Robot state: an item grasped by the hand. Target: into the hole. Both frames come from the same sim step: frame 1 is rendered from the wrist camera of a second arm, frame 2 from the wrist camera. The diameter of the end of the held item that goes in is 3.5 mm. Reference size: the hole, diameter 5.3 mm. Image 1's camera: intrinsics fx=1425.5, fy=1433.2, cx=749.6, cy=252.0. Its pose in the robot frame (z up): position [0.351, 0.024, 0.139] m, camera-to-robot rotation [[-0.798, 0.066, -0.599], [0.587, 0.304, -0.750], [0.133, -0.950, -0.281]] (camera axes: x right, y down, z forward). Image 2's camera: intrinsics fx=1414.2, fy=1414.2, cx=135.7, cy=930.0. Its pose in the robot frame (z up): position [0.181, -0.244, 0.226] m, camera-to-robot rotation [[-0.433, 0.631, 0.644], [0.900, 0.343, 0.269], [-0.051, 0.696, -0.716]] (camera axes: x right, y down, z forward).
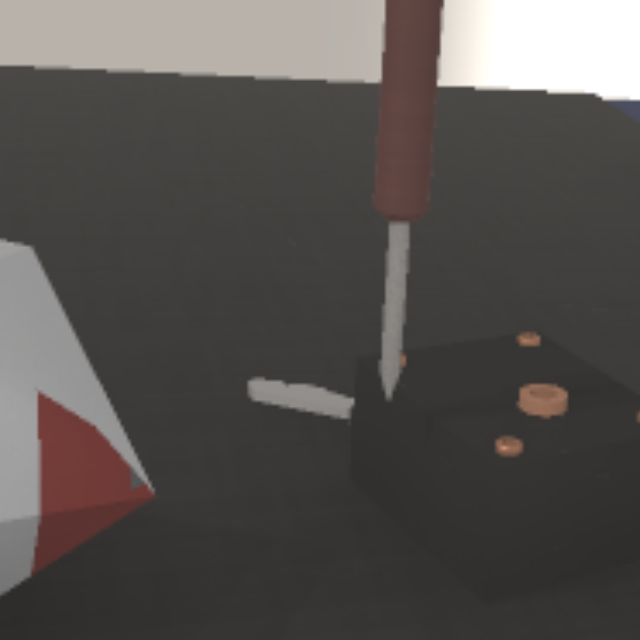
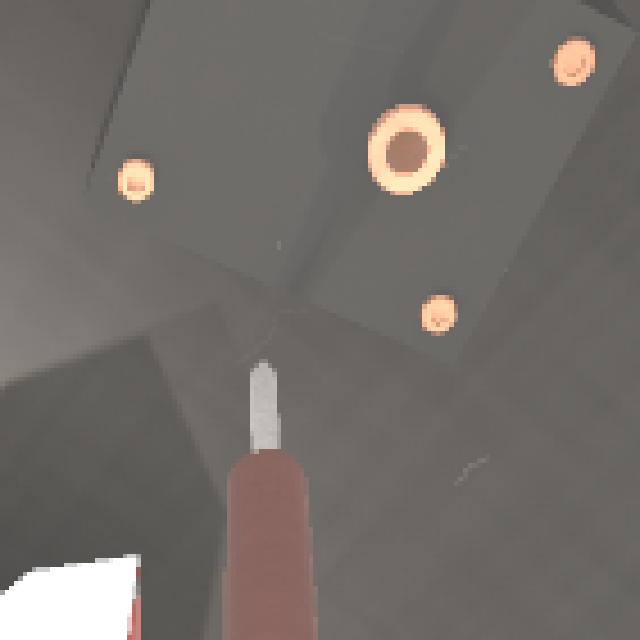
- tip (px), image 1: x=388, y=399
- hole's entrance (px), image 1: x=543, y=393
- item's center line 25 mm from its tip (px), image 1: x=397, y=269
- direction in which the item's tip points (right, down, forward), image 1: [-0.13, 0.95, 0.28]
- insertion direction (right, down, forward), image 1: [-0.13, 0.95, 0.28]
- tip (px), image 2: x=262, y=362
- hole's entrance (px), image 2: x=406, y=152
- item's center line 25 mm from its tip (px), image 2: x=265, y=444
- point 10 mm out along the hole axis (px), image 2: x=414, y=177
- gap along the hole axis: 2 mm
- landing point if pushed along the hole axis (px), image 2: x=262, y=357
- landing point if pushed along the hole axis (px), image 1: x=387, y=407
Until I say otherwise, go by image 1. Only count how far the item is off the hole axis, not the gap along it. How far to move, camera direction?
11 mm away from the camera.
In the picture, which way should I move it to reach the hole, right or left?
right
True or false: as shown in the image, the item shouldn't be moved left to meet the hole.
True
